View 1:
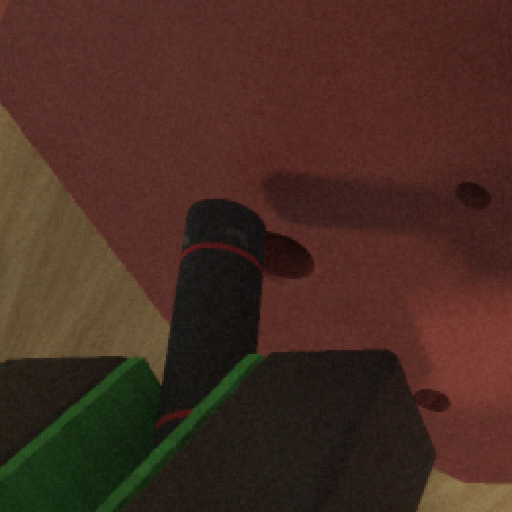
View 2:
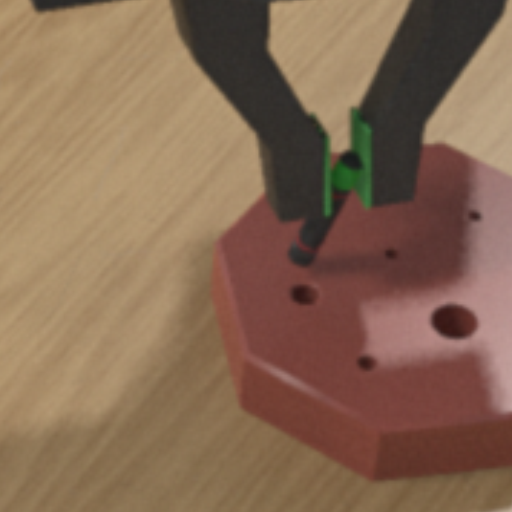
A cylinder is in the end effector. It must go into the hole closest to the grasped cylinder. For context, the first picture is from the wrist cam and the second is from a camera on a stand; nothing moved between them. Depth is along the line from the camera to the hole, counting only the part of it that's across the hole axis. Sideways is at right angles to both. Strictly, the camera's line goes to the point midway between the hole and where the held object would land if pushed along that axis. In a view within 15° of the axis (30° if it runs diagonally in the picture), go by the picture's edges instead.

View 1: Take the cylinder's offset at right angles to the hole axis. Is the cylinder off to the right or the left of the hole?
It's off to the left.

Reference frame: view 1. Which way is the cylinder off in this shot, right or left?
It's off to the left.

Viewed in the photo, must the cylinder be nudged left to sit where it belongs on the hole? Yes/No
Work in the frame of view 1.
No

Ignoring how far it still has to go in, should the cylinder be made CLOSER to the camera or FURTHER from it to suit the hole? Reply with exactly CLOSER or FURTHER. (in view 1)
FURTHER

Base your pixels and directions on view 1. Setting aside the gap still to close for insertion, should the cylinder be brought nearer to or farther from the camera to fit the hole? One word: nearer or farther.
farther

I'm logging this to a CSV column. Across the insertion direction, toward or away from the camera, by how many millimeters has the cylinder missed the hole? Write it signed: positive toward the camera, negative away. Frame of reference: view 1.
4.9

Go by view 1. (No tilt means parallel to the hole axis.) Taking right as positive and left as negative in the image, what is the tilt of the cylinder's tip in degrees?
-14°

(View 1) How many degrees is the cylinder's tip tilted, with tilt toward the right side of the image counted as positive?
-14°

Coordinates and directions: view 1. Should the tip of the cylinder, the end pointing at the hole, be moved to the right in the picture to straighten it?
Yes
